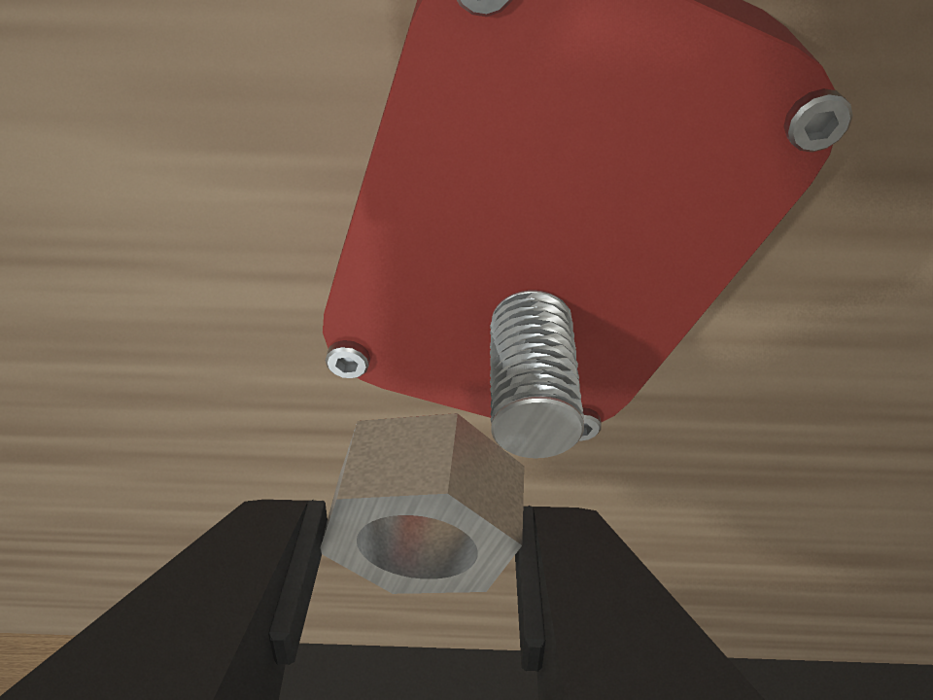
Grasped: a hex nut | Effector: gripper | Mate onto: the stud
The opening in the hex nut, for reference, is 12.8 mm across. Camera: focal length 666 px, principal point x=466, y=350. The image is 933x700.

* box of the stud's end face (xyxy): [491, 400, 584, 459]
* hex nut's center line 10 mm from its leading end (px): x=417, y=547
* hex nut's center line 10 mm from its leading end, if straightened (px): x=422, y=547
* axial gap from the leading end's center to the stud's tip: 7 mm

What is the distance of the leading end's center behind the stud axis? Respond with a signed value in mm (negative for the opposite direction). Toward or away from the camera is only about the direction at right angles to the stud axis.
-1

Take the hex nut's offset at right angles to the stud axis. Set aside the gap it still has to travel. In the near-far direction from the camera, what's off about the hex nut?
It's too near the camera.

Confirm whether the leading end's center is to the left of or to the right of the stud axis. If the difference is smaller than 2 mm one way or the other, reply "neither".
left

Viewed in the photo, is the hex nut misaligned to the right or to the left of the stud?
Left
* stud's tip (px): x=537, y=431
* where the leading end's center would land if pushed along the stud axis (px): x=433, y=423

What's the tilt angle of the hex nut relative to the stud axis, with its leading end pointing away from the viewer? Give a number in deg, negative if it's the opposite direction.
0
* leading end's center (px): x=429, y=469
